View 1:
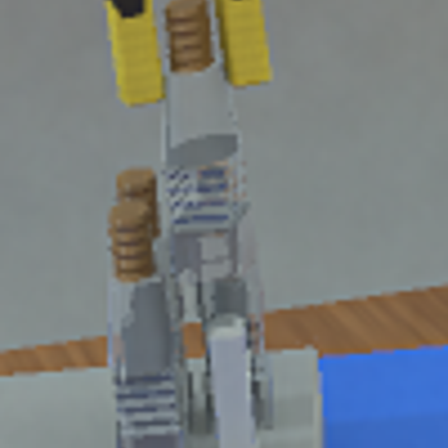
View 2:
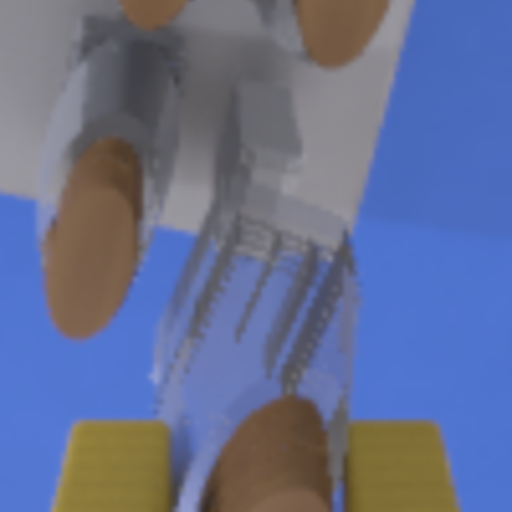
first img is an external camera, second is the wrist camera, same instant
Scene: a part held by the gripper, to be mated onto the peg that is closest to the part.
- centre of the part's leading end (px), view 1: (216, 270)
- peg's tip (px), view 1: (225, 320)
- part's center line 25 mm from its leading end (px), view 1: (201, 139)
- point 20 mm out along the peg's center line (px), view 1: (214, 217)
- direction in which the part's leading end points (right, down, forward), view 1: [0.11, 0.98, 0.18]
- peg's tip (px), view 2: (259, 209)
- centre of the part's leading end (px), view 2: (251, 276)
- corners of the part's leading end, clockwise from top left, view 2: (225, 169), (350, 218), (275, 380), (153, 333)
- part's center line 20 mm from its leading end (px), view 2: (255, 370)
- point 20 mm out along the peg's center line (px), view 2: (267, 288)
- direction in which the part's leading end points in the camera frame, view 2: [-0.02, -0.26, 0.97]
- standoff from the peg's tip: 11 mm
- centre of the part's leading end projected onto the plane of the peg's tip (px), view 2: (247, 236)
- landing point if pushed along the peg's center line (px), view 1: (222, 325)

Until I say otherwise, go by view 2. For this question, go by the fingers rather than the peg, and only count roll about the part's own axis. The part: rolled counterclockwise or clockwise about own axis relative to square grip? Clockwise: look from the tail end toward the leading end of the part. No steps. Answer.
clockwise

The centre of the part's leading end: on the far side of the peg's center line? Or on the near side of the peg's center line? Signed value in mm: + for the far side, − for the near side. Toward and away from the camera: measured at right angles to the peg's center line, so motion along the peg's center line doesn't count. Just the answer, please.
3

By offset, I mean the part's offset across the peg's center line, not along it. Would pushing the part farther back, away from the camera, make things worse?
Yes

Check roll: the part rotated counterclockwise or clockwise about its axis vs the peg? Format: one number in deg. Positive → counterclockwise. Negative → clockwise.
-10

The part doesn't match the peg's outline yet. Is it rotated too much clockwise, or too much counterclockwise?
It's rotated too much clockwise.

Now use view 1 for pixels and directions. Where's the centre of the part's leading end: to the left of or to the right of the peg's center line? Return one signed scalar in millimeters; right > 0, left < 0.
-1
